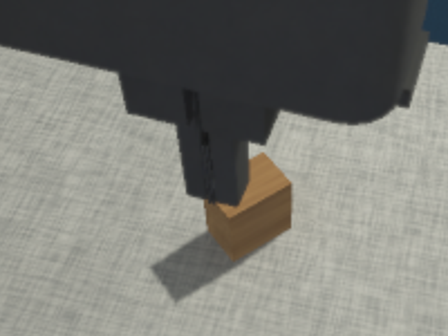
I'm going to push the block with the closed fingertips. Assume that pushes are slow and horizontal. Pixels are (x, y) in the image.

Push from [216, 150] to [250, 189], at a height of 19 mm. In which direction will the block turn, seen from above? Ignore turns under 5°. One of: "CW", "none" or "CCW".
CW
